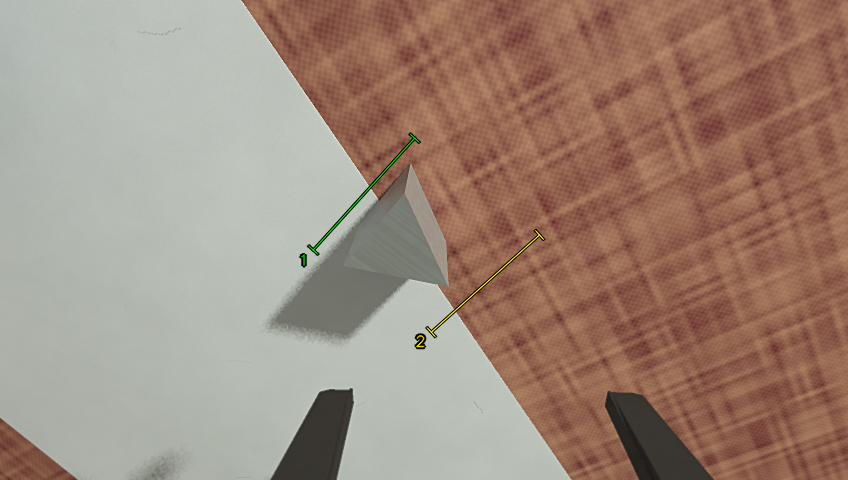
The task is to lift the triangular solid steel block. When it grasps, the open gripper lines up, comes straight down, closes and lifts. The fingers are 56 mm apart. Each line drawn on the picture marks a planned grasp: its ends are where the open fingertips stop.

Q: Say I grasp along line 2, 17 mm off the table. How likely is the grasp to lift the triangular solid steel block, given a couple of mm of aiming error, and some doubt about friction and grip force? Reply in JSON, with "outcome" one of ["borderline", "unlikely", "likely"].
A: {"outcome": "unlikely"}
